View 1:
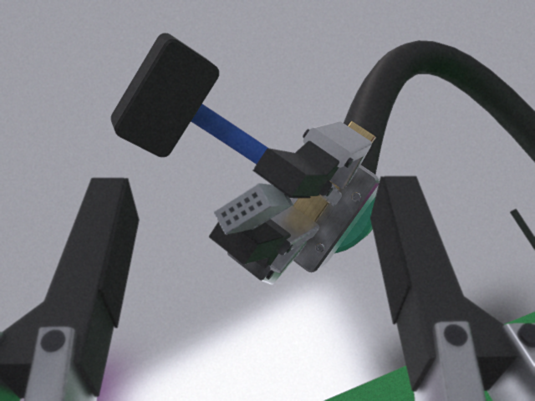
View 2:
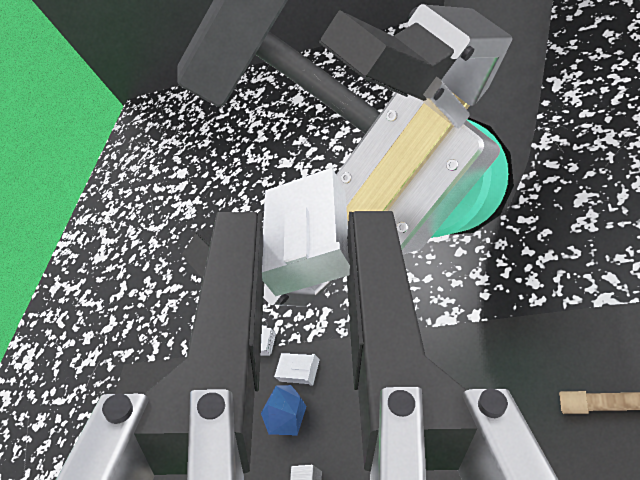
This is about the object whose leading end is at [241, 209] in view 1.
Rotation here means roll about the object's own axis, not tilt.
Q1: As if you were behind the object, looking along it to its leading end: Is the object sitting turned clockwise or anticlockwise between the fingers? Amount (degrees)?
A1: 24.2 degrees anticlockwise
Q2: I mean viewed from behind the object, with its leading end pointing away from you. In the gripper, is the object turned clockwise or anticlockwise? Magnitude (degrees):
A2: 24.2 degrees anticlockwise
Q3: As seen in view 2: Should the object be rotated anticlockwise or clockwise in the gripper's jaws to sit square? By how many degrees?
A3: 24.2 degrees clockwise
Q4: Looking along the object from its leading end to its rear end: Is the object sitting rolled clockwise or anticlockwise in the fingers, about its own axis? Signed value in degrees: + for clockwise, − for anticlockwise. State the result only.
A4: 24.2
